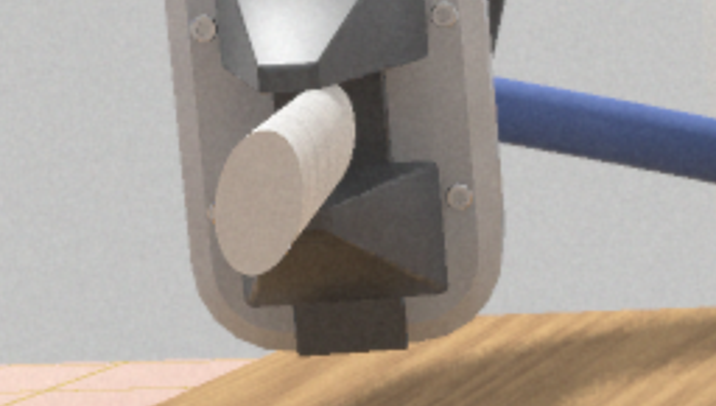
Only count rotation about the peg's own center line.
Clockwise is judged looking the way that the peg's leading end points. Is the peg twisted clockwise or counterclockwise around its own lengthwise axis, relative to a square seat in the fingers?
counterclockwise
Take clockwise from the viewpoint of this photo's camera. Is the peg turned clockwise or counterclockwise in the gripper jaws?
clockwise
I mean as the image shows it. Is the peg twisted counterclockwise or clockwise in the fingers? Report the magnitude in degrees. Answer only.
clockwise, 13.7°
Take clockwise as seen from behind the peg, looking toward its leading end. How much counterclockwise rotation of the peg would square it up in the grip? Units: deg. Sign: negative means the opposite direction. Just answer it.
-13.7
